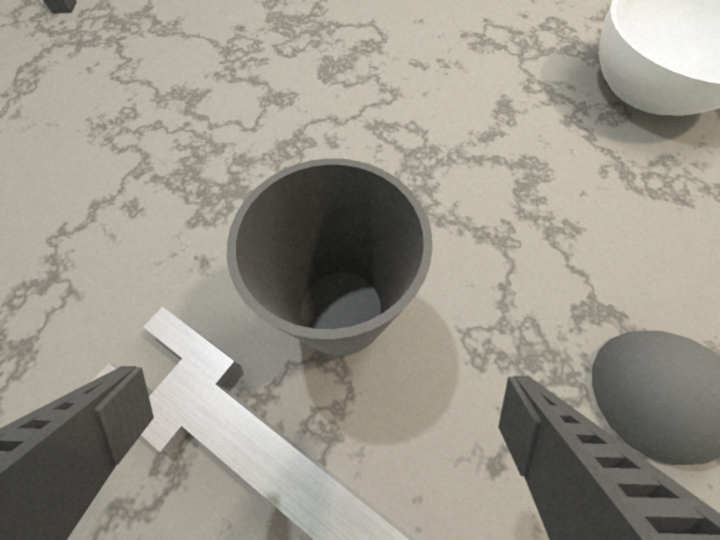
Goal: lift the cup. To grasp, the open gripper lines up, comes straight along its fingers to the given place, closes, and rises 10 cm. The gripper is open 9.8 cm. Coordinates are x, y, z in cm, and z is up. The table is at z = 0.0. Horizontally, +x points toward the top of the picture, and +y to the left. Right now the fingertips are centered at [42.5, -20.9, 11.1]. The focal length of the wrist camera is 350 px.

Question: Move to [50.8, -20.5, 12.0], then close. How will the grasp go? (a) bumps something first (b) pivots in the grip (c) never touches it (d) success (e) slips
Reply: c
